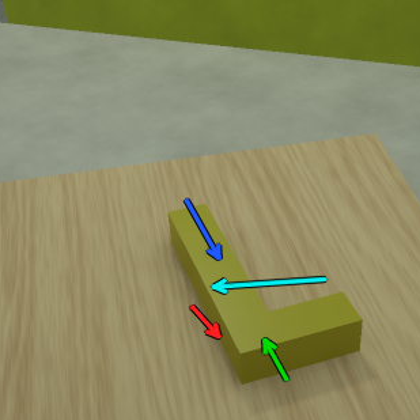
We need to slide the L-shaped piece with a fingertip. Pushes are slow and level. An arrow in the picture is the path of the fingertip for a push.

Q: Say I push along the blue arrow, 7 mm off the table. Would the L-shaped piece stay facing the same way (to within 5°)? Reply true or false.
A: true
